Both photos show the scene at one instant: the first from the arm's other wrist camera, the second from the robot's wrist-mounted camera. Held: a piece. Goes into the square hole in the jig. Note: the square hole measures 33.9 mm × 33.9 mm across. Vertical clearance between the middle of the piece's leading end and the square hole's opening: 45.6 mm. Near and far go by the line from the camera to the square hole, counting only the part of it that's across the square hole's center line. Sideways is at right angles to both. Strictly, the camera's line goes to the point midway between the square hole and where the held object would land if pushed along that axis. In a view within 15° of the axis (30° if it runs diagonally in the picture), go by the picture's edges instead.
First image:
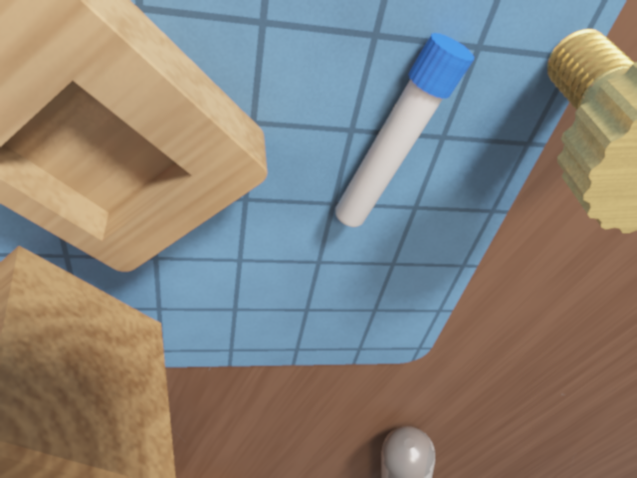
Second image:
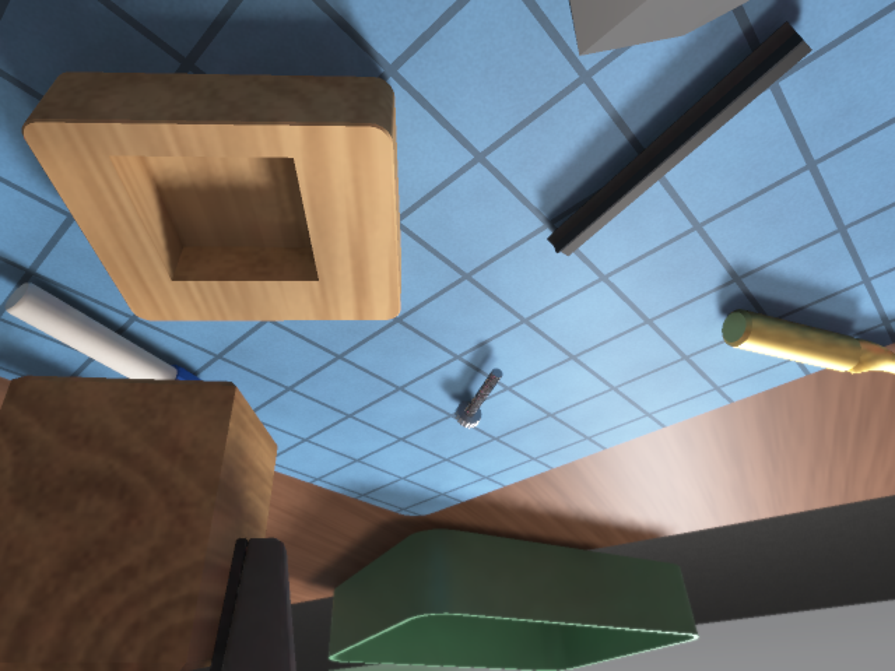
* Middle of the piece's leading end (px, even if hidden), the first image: (40,331)
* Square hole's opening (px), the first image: (89,170)
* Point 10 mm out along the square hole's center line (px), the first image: (81,198)
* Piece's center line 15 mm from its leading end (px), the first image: (31,400)
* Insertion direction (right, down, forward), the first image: [-0.12, -0.71, 0.69]
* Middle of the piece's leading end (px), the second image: (166,411)
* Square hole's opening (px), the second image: (226,225)
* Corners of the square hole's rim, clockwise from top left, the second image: (108,155), (293,157), (319,280), (171,280)
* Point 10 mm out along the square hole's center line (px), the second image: (216,259)
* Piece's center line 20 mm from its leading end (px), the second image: (135,542)
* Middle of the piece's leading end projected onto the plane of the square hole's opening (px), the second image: (224,220)
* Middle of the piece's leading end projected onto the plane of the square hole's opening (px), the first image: (85,174)

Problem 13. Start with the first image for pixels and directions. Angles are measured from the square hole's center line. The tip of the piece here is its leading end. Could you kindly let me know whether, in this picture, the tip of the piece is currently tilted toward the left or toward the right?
The tip is tilted toward the left.

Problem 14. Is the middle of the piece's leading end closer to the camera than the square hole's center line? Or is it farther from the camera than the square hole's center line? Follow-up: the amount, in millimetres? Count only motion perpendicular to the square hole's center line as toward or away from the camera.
1 mm farther

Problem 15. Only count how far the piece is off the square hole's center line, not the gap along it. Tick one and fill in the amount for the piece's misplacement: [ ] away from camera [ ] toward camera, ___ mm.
Away from camera, 1 mm

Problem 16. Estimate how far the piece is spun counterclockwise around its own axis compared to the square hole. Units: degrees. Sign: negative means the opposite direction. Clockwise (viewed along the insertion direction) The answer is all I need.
-2

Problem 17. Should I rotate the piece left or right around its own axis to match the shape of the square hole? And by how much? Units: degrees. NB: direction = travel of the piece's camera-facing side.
2° left

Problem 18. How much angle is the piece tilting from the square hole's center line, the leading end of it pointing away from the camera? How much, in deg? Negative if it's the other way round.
9

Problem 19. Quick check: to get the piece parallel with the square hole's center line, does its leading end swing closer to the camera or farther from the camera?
Closer

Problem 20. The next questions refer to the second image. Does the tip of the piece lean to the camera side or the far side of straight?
It leans to the camera side, by 10°.

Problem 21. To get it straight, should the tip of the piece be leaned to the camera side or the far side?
Lean it 10° to the far side.
